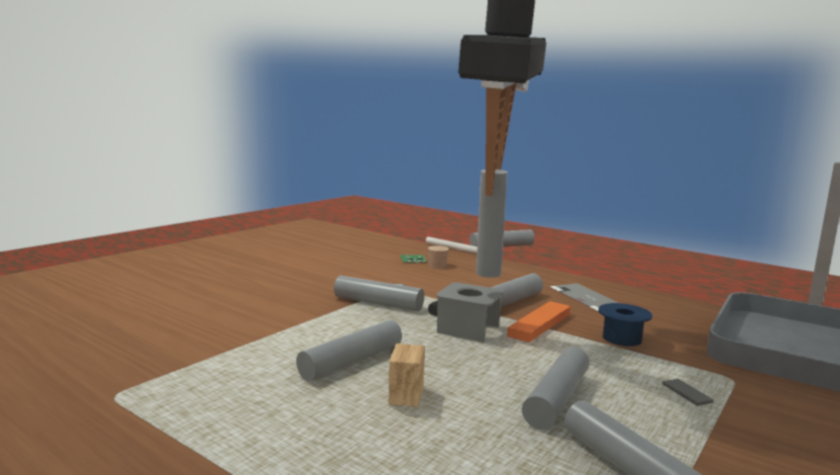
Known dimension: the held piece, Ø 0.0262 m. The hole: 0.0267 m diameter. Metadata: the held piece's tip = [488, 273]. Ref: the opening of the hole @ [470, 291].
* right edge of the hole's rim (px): [483, 292]
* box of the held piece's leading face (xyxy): [476, 269, 501, 277]
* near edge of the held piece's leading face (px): [488, 277]
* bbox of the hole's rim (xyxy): [457, 287, 483, 295]
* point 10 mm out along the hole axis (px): [470, 282]
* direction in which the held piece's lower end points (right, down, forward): [-0.02, 0.96, 0.27]
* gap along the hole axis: 22.4 mm
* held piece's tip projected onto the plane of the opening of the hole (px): [487, 294]
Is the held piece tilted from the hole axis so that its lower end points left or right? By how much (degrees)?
0°
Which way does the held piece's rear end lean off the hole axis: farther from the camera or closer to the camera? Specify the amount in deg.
3° closer
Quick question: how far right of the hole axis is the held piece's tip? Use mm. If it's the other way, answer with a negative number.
18.0
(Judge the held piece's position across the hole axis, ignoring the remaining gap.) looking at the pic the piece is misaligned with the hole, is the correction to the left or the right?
to the left
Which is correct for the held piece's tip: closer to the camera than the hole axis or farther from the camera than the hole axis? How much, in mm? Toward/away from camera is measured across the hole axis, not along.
Hard to tell from this view: somewhere between 15.0 mm closer and 1.0 mm closer. I'd look again from closer, or from another side.
